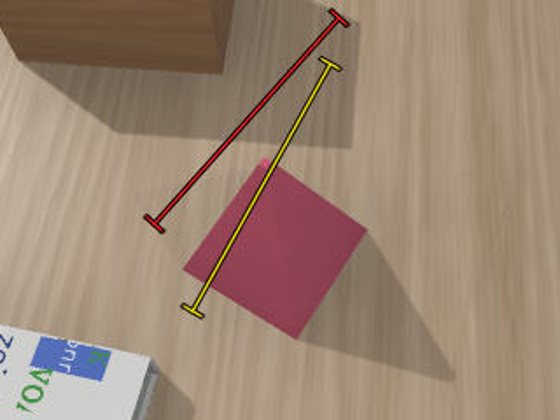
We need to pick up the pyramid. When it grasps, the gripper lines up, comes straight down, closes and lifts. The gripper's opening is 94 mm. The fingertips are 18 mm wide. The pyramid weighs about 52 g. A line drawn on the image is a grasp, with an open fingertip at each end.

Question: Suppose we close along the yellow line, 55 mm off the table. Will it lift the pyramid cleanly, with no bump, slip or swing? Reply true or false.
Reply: true
